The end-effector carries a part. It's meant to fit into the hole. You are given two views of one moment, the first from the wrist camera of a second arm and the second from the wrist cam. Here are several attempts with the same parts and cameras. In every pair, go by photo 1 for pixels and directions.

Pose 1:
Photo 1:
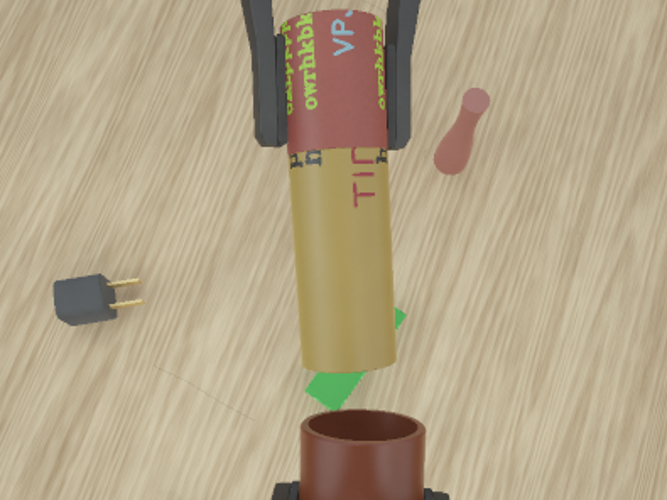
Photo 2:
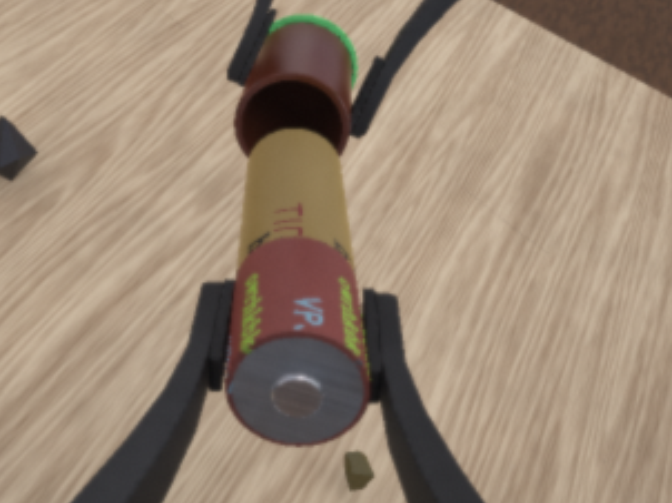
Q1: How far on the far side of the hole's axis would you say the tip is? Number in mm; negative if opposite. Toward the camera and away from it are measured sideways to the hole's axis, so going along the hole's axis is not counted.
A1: 3.9

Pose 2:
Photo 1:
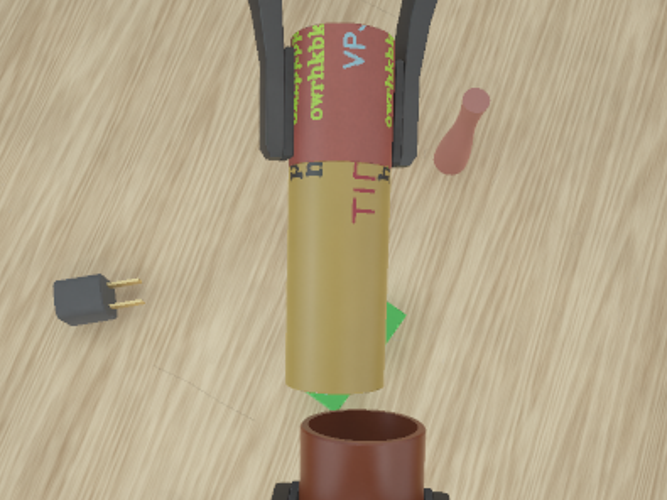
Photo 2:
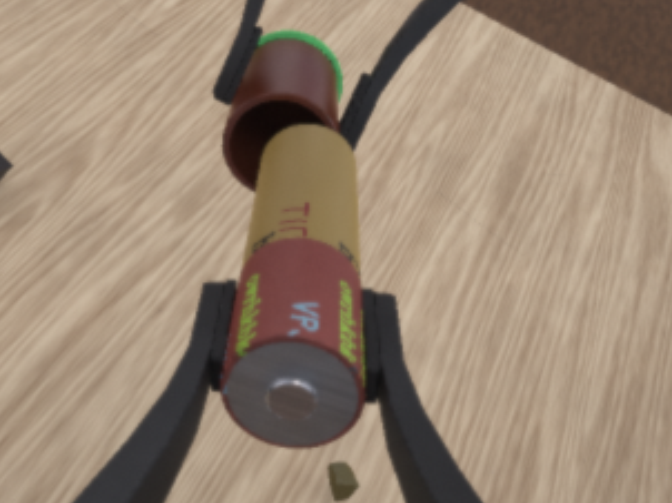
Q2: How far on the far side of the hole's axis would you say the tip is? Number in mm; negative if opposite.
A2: -2.3

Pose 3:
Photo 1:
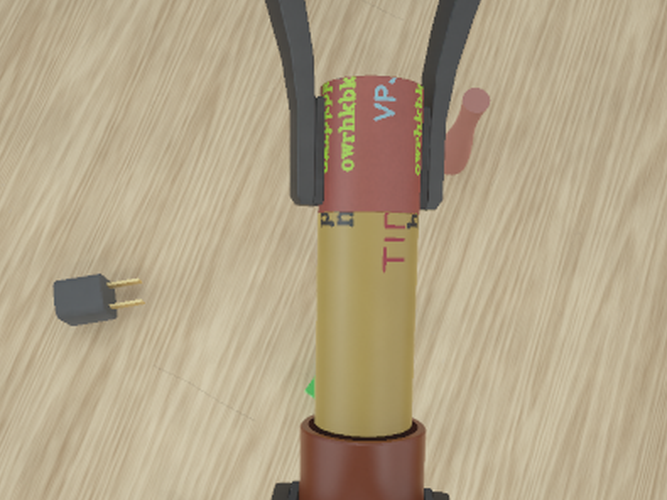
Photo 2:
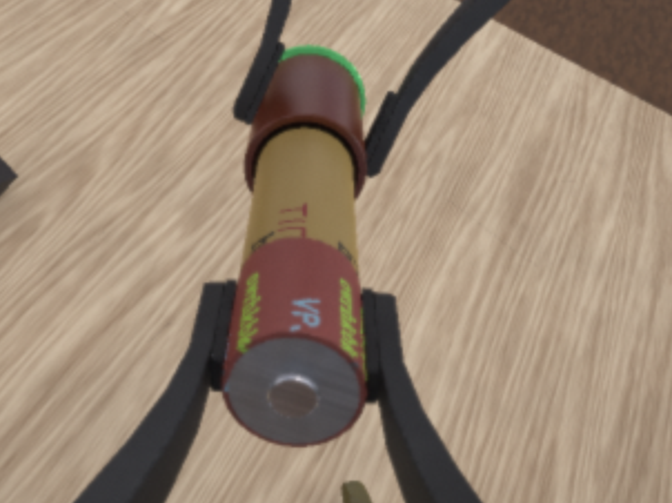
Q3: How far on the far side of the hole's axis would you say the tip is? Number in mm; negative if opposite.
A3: 0.0
